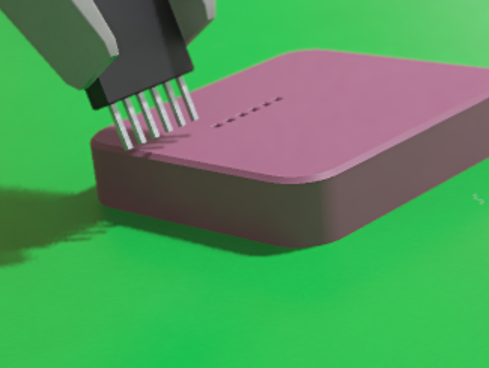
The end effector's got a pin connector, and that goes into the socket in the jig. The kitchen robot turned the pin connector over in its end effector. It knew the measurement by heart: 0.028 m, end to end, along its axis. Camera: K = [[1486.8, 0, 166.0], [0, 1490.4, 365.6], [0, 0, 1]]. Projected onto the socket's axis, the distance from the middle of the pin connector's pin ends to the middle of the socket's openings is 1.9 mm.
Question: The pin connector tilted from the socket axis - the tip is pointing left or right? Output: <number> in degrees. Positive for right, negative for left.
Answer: 15
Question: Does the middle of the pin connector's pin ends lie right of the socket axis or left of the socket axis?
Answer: left
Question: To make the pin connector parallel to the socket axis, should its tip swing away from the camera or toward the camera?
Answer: away
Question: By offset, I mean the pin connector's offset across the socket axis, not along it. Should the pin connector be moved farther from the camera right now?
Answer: Yes
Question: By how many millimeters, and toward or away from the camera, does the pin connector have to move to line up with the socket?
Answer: 12 mm away from the camera.
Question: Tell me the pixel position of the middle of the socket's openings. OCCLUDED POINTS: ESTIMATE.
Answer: [247, 111]
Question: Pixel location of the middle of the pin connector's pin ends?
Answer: [162, 134]
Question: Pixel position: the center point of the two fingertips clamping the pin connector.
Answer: [148, 53]
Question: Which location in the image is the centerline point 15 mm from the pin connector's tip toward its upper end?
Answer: [119, 26]
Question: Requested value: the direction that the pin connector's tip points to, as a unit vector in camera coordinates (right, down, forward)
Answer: [0.37, 0.91, 0.17]
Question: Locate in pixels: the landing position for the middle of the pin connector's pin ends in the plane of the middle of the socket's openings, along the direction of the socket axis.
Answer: [164, 148]
